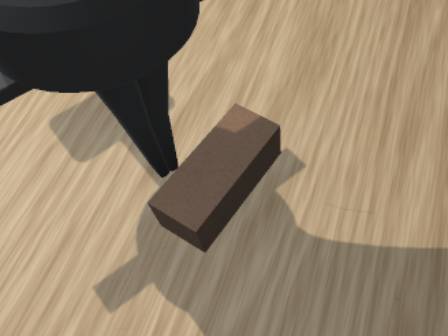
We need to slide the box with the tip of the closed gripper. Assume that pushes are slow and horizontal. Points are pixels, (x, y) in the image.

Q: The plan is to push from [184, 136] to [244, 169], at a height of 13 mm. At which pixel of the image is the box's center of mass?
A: [220, 175]

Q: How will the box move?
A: It slides, and turns clockwise by about 40° (seen from above).
